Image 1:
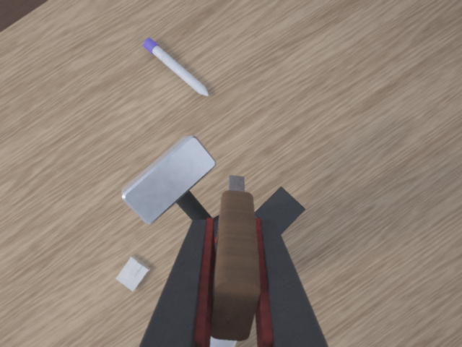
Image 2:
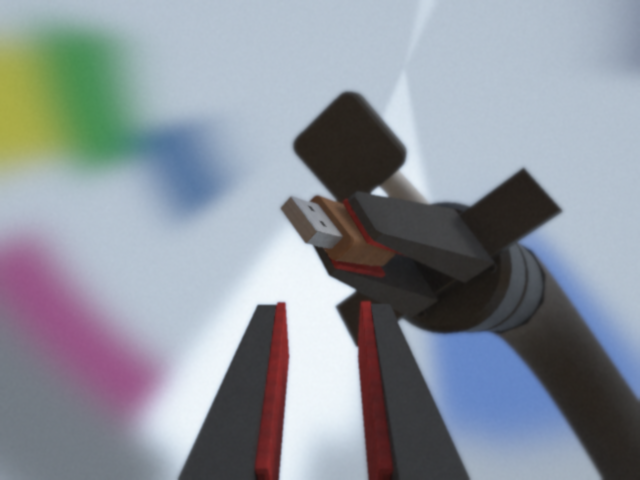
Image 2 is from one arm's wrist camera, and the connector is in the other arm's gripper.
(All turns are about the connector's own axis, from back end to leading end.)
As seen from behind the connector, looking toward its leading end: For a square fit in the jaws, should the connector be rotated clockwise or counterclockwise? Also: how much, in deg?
6.6° counterclockwise

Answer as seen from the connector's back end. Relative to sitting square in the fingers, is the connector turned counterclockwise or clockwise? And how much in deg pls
6.6° clockwise
